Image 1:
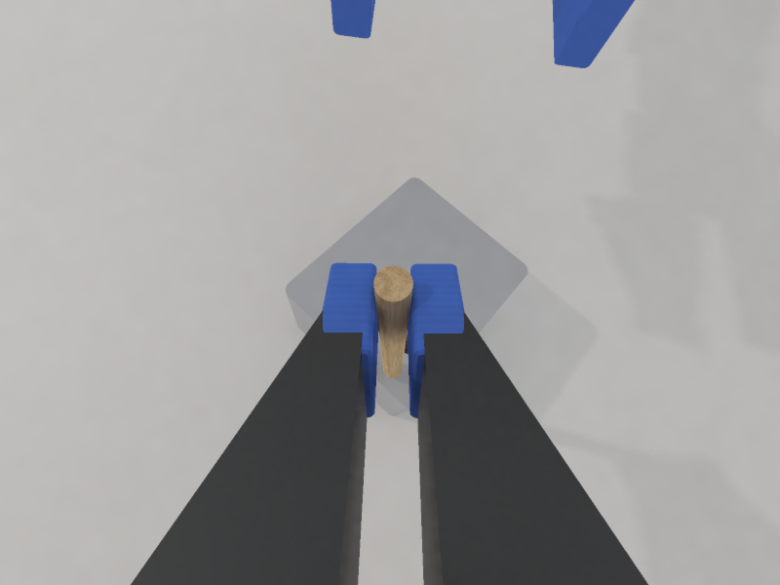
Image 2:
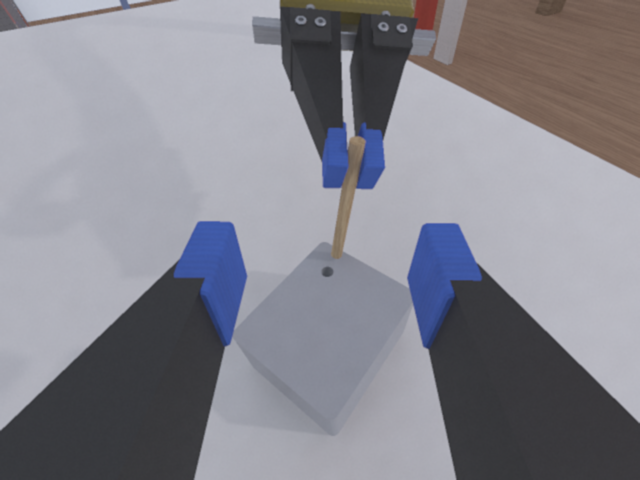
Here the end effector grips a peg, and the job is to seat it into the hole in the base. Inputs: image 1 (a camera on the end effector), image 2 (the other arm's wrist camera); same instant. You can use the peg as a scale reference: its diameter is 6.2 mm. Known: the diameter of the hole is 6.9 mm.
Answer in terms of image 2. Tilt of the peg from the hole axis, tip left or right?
left

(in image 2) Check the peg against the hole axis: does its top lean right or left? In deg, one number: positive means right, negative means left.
7.6

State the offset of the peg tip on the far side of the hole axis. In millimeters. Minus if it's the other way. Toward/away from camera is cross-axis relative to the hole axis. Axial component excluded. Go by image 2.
9

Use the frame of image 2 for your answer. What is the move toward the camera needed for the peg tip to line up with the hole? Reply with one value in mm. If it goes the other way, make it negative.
9
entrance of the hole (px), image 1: (408,344)
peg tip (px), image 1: (392,368)
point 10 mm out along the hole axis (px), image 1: (413,336)
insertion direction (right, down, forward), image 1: [-0.13, 0.36, 0.92]
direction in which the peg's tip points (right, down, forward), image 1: [0.01, 0.38, 0.93]
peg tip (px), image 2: (336,254)
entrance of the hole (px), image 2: (327,271)
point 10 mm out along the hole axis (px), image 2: (326,260)
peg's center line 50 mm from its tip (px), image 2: (349,183)
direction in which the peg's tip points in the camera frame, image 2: [-0.08, 0.63, 0.77]
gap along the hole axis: 3 mm
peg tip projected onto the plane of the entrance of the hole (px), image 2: (336,257)
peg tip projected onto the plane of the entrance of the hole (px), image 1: (391,370)

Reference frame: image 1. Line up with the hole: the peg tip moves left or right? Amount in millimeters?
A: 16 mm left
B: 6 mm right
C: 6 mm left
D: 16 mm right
B

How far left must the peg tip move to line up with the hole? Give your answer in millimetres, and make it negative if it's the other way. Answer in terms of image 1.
-6
